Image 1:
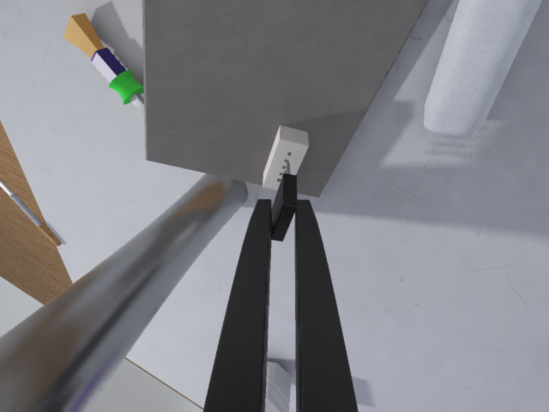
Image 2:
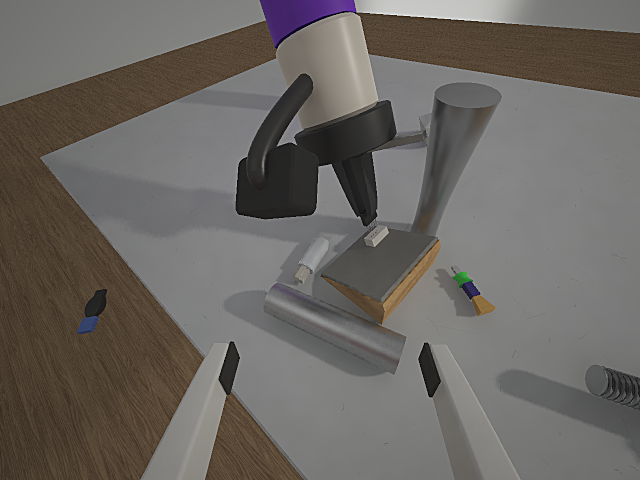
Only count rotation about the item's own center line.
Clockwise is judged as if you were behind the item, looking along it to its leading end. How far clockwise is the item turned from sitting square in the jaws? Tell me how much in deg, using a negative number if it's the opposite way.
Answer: +13
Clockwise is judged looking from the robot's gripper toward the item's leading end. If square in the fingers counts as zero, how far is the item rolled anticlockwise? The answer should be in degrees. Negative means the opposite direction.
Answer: -13
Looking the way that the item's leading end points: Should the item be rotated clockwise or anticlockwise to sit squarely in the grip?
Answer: anticlockwise
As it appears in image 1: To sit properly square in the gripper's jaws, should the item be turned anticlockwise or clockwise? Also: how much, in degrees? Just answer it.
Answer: anticlockwise, 13°
